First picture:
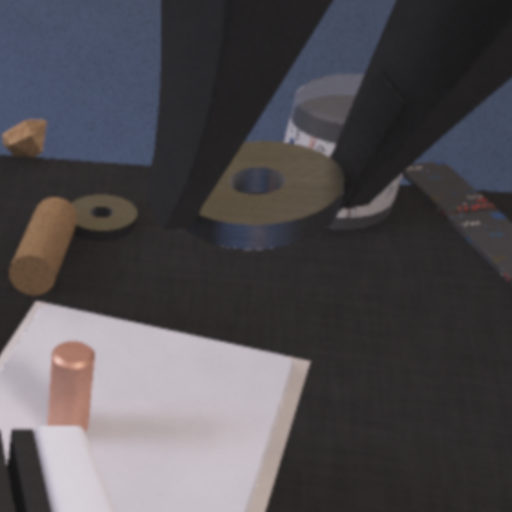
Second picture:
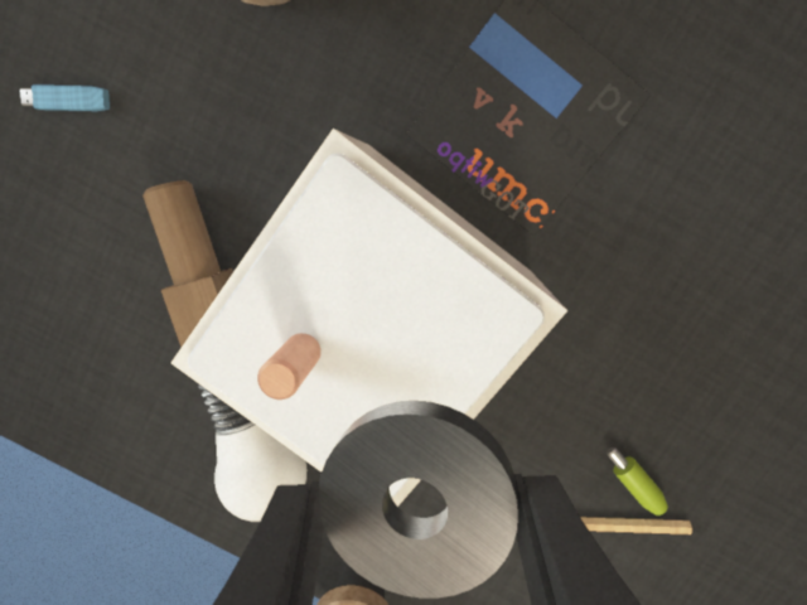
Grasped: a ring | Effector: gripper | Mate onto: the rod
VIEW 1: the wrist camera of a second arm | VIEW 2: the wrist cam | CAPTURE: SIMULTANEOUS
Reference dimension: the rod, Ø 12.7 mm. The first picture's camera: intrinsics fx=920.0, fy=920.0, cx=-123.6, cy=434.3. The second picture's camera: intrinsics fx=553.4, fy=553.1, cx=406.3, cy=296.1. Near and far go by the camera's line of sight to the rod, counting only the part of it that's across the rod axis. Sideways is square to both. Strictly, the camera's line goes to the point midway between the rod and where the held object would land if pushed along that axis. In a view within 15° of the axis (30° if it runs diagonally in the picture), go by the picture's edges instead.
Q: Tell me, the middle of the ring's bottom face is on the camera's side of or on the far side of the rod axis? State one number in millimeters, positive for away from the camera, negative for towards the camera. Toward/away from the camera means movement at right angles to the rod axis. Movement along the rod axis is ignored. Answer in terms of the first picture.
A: 13.5
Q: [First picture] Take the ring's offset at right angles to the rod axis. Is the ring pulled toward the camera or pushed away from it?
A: pushed
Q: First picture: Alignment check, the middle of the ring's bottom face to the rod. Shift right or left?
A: left
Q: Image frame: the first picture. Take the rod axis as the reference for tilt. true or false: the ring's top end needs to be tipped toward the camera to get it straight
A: false
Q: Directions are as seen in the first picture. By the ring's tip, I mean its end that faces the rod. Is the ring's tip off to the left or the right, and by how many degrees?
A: The right, 6°
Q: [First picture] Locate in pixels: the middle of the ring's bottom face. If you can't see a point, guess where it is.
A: (254, 205)
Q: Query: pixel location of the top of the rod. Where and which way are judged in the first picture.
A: (73, 351)
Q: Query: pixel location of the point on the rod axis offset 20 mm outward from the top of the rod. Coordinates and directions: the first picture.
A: (77, 295)
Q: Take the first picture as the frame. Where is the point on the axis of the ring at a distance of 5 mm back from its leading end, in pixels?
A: (256, 188)
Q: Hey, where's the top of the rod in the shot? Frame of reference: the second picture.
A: (277, 381)
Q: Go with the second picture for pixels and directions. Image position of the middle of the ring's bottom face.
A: (420, 489)
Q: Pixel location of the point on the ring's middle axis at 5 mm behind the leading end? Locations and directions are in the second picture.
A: (416, 502)
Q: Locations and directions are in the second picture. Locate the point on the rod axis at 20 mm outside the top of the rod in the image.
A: (253, 408)
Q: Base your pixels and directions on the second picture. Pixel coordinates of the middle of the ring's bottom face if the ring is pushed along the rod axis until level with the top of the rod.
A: (427, 406)
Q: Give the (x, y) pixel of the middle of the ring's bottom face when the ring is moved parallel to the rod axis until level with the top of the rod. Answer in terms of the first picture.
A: (225, 339)
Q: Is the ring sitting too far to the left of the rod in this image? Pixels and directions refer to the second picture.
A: No
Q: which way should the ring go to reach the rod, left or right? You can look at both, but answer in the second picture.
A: left
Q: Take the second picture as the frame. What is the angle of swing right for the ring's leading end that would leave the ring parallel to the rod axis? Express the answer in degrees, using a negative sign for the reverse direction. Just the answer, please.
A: -6
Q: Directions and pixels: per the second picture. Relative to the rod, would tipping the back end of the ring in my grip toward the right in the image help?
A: Yes
